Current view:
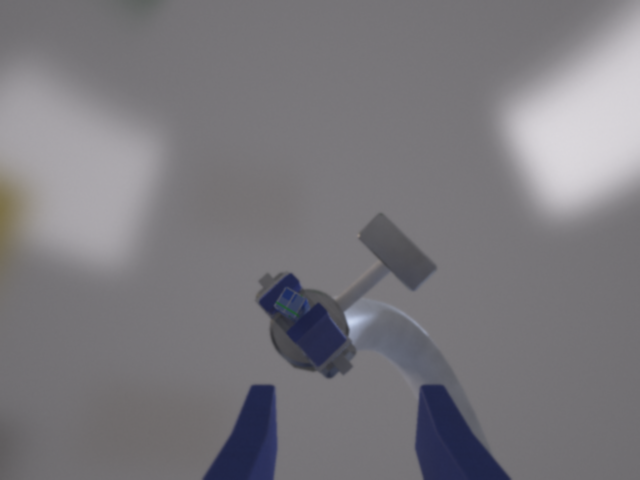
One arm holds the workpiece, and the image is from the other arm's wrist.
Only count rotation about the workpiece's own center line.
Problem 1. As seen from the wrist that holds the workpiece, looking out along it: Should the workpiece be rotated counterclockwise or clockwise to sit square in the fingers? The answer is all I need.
Counterclockwise

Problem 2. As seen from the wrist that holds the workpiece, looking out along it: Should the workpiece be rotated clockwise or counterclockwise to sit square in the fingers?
Counterclockwise

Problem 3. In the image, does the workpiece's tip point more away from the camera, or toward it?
Toward
